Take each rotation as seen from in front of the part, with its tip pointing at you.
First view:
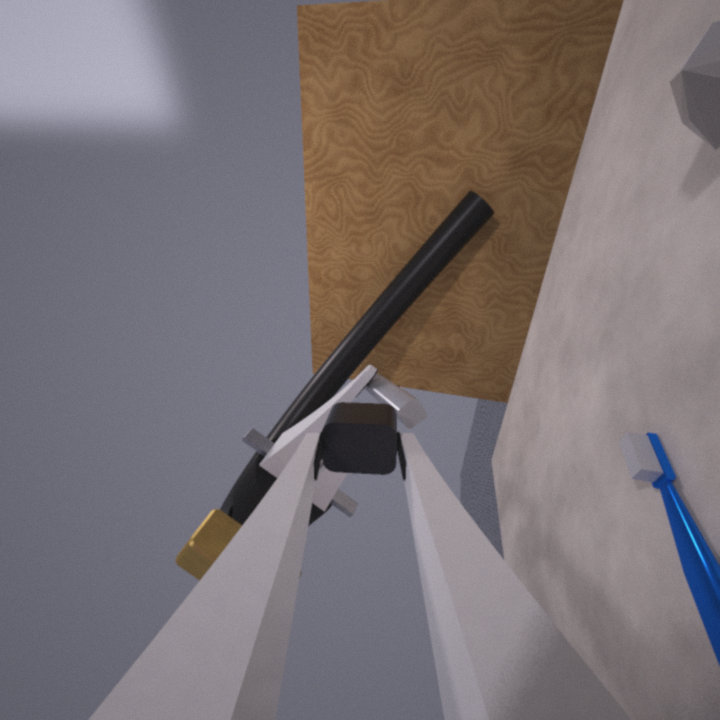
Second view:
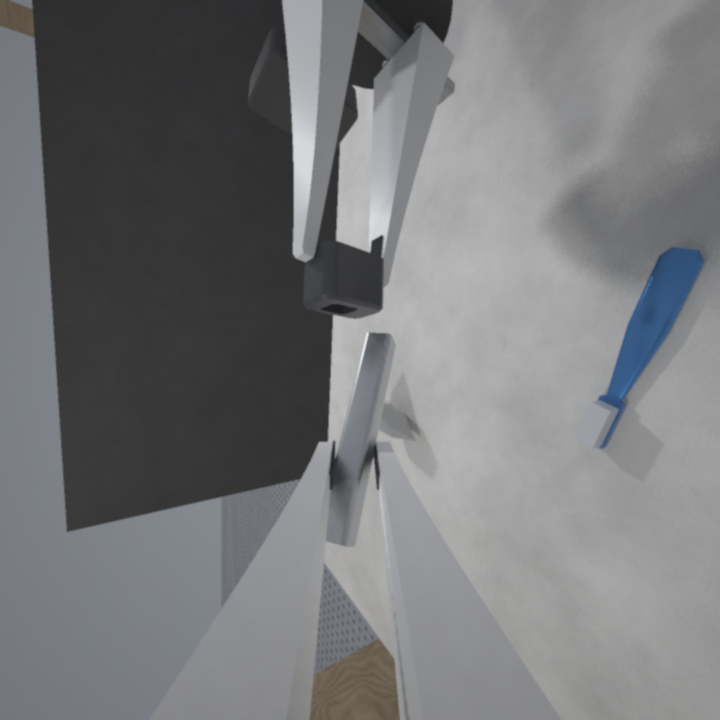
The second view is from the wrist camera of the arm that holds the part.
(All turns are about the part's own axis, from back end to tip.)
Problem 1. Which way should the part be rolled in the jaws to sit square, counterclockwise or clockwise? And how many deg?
20 degrees counterclockwise
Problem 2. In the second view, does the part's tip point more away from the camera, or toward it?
Away
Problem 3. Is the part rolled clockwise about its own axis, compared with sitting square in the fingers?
Yes
